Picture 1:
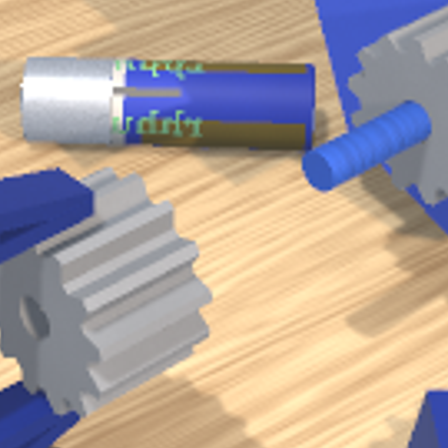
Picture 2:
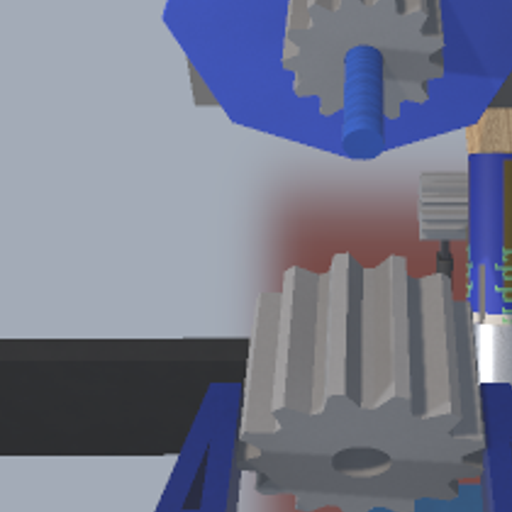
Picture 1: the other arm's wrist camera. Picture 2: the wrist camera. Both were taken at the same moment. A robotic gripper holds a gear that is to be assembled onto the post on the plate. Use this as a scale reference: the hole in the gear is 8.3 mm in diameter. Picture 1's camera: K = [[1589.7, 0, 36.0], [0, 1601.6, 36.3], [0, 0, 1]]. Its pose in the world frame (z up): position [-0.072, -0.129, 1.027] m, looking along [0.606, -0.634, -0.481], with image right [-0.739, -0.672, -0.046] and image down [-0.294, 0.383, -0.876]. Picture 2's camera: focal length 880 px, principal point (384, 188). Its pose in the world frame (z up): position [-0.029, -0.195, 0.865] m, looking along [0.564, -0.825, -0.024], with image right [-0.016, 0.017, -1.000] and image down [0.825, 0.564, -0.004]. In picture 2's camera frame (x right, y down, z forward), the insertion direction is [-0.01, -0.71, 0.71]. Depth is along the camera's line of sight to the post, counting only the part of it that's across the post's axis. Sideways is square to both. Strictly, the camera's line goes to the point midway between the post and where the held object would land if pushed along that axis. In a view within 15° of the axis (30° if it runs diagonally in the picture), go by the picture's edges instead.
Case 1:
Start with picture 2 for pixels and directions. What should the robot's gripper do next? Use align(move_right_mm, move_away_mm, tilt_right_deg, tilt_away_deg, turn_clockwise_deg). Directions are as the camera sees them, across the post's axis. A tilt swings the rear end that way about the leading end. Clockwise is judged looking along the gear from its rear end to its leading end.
align(0.0, -0.1, 0, 0, 0)

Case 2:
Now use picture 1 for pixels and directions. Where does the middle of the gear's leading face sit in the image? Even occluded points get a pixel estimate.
(143, 262)

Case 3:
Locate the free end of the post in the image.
(317, 171)

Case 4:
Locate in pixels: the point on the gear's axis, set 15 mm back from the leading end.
(73, 299)

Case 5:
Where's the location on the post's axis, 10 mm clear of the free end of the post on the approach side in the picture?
(278, 192)

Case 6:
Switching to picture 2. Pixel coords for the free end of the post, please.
(363, 144)

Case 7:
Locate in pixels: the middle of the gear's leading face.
(362, 325)

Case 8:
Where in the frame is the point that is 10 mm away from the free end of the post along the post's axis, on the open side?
(363, 182)

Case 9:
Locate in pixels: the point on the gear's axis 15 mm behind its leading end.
(361, 410)

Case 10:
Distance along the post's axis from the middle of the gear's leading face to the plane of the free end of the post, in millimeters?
41.4 mm

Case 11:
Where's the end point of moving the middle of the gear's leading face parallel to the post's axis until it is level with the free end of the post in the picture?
(363, 145)

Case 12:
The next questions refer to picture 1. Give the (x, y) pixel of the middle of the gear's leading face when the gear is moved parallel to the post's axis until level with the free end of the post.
(317, 171)
